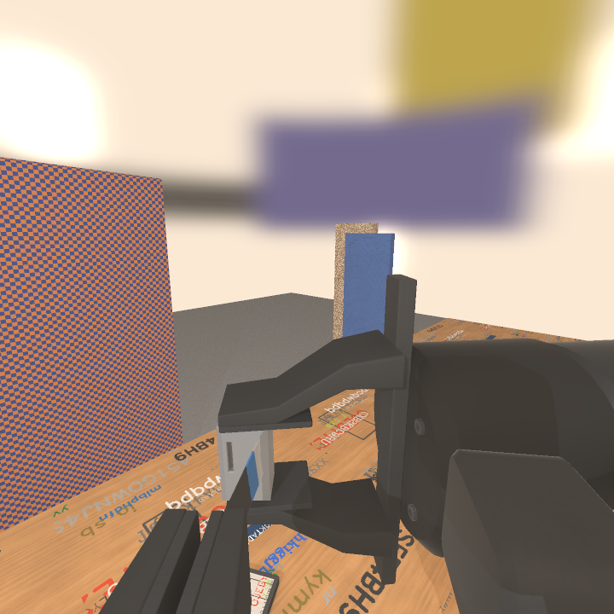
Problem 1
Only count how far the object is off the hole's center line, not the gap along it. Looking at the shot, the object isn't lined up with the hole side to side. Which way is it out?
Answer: Right

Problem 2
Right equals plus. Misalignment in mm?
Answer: 9 mm

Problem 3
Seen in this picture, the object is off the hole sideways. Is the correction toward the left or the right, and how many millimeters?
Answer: Toward the left, 9 mm

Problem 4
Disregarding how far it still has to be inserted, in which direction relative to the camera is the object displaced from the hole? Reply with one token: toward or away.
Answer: toward

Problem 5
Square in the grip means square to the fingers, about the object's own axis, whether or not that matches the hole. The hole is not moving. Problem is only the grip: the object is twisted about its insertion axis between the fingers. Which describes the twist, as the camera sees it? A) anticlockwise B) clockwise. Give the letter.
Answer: A

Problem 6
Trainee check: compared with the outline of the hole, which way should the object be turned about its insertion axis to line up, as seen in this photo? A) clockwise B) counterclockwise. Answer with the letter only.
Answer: A

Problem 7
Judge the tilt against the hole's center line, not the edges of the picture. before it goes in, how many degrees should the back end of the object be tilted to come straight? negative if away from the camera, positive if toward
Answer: +3°

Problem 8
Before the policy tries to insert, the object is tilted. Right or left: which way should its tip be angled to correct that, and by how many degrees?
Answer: Left, 8 degrees

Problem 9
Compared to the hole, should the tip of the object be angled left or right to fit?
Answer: Left.
